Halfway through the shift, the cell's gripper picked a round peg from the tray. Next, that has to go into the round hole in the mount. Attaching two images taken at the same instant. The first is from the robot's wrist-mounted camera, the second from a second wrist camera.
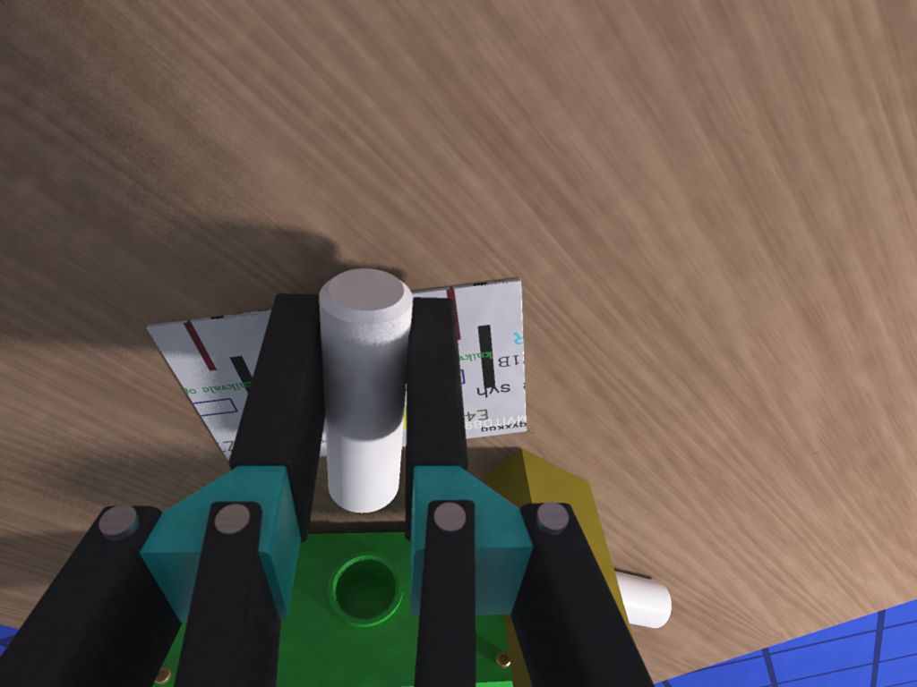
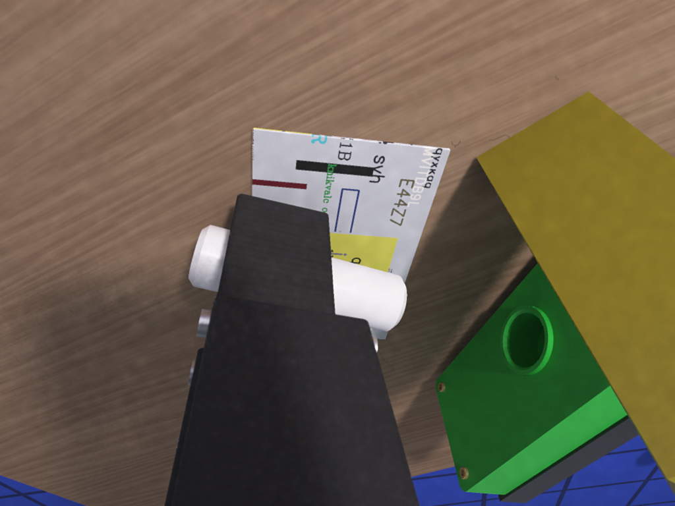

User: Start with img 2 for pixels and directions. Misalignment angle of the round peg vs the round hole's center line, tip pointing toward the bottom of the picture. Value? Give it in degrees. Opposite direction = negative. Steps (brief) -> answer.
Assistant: Tip at (396, 304)
50 mm back along its center line: (237, 264)
If it were straight, that would be at (235, 273)
The difference has a component of 9.0 px toward the top of the picture
At about 3.53 px/mm, that's 9.0 / 3.53 = 2.5 mm
Its tail end leans asin(2.5 / 50) = 3° that way, so its tip points toward the bottom of the picture
Answer: +3
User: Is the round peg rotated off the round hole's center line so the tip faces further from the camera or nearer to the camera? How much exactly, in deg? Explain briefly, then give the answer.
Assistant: If it were straight, the round peg would be seen about 67° from end-on
It's seen about 67° from end-on
Its tail end leans 67 - 67 = 0°
Answer: 0°
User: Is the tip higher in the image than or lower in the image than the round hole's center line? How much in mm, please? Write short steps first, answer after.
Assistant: Tip at (396, 304), round hole at (522, 339)
Gap along the axis ≈ 45.0 mm
Pushed straight in, it lands at (517, 327)
Its miss has a component of 10.3 px toward the top of the picture
Scale that way ≈ 3.01 px/mm
Offset = 10.3 / 3.01 = 3.4 mm
Answer: 3.4 mm higher
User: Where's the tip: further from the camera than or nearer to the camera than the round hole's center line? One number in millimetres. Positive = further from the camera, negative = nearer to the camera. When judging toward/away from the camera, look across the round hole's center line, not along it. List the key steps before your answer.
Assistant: Img 2: tip at (396, 304), round hole at (522, 339)
Img 1: tip at (363, 487), round hole at (365, 586)
Let g be the gap along the axis, d the offset away from img 2's camera, and s the offset downward in img 2
s ≈ -3.4 mm
In img 2 it looks 36.8 mm out along the axis: 0.77 g + 0.63 d + 0.01 s = 36.8
In img 1 it looks 0.5 mm across the axis (right is positive): -0.66 d - 0.76 s = 0.5
Solving: g = 45.3 mm, d = 3.2 mm
Answer: +3.2
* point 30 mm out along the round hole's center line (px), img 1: (363, 534)
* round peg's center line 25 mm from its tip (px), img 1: (364, 420)
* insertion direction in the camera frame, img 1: [-0.09, 0.74, 0.66]
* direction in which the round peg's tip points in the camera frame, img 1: [-0.11, 0.77, 0.63]
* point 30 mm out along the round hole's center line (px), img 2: (442, 324)
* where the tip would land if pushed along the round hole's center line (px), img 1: (367, 571)
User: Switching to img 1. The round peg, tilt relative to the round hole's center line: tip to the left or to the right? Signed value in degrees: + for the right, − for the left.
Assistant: -2
